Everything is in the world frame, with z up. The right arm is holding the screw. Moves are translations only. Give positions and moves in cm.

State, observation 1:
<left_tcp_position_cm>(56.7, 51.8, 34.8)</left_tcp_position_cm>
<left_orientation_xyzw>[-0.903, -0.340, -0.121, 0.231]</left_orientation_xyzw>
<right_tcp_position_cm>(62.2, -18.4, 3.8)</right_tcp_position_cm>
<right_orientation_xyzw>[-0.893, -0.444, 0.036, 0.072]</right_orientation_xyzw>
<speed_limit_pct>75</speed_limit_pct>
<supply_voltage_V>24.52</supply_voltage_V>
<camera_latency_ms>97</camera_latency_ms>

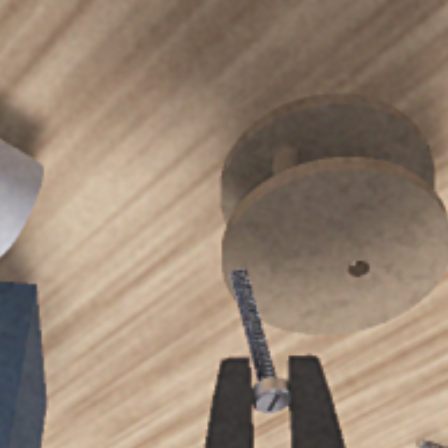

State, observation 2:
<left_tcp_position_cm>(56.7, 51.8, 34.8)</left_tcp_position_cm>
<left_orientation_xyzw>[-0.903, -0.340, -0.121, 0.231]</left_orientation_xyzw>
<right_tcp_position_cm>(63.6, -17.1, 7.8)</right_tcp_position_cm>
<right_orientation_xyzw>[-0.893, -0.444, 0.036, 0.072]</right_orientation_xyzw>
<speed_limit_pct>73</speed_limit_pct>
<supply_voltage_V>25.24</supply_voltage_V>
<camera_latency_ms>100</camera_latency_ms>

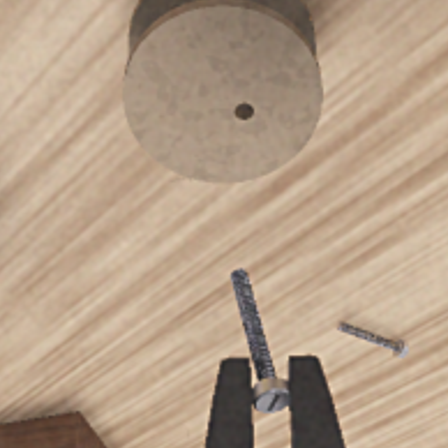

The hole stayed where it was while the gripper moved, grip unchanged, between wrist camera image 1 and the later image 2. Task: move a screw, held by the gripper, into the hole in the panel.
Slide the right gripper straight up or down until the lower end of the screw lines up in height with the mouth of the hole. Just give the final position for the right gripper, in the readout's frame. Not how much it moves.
(63.6, -17.1, 3.1)
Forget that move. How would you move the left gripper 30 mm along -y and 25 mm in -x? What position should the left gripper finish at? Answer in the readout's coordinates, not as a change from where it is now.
(54.2, 48.8, 34.8)
